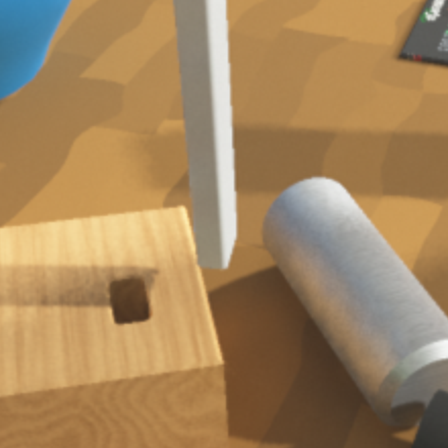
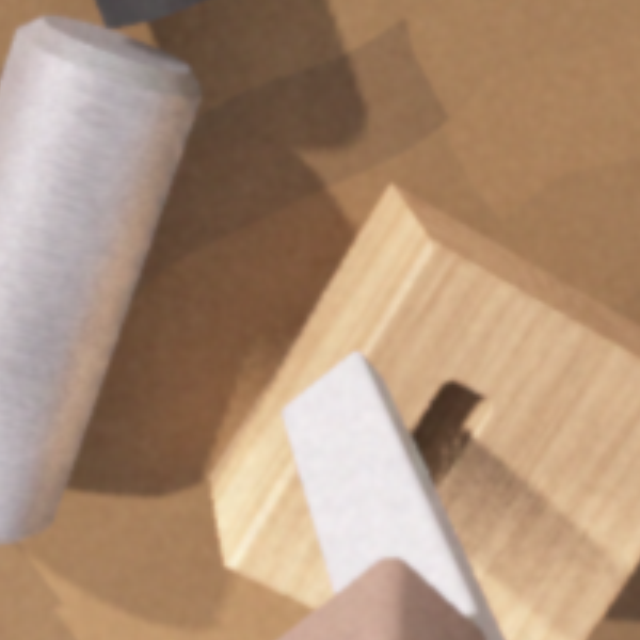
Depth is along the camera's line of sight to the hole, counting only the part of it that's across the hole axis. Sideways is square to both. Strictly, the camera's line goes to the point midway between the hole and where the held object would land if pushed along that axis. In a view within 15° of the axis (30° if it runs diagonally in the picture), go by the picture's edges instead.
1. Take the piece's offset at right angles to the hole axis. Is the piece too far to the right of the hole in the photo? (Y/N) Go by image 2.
N
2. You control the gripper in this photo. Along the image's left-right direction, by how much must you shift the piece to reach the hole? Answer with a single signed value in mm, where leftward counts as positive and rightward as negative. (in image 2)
-8.5 mm
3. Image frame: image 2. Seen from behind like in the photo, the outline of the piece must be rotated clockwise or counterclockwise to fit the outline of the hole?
counterclockwise
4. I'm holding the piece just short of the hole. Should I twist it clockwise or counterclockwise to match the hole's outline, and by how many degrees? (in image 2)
Counterclockwise, 20 degrees.
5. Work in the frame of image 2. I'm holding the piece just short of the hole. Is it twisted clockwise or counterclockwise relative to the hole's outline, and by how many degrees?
Clockwise, 20 degrees.
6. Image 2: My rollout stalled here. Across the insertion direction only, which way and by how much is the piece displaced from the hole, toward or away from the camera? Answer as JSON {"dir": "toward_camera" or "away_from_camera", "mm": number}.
{"dir": "toward_camera", "mm": 12.0}
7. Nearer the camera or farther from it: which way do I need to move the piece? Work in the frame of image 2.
Farther from it.
